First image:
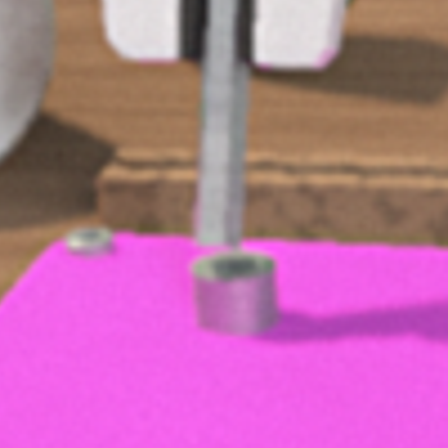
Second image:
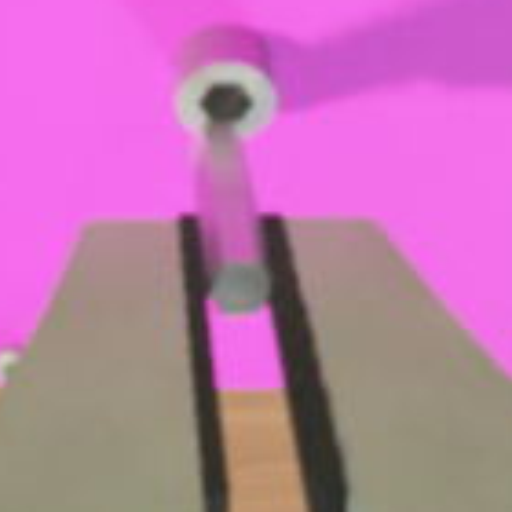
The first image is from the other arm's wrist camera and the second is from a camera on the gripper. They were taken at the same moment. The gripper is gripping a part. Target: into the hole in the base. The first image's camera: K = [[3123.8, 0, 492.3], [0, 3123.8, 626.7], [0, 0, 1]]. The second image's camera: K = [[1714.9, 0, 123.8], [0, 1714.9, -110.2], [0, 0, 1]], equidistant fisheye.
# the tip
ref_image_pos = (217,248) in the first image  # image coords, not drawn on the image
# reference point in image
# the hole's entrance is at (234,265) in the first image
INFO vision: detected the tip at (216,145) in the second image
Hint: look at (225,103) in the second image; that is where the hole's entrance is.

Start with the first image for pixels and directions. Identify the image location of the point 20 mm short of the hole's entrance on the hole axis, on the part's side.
(220,64)

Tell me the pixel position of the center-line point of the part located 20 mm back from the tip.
(227,36)

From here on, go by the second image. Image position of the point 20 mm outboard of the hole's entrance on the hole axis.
(236,268)

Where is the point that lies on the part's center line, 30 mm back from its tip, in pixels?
(240,287)

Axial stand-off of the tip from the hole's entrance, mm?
2.6 mm

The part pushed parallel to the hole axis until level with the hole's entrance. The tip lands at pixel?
(215,125)

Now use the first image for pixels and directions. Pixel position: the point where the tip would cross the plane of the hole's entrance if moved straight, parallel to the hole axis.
(219,274)

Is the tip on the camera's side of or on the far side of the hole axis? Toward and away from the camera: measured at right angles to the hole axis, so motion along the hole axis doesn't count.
camera's side

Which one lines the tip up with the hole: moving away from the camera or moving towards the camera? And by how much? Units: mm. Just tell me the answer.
away, 2.1 mm

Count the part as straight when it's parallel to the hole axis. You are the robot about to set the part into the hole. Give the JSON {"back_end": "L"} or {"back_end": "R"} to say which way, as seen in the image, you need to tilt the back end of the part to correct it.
{"back_end": "L"}

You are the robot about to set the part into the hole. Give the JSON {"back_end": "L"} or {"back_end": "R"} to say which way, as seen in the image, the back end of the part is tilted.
{"back_end": "R"}

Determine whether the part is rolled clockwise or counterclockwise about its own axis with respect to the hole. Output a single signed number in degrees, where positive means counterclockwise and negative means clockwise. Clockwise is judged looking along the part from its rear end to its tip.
-1

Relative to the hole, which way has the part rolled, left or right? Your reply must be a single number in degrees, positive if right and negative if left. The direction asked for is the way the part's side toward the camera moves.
-1

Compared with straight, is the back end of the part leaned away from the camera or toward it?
Away from the camera

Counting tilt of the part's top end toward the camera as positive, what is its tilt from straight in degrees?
-20°

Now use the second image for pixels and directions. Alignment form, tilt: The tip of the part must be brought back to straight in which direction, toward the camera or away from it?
The tip must be brought back 21° toward the camera.

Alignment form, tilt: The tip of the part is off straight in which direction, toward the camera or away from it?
The tip is off straight by 21° away from the camera.
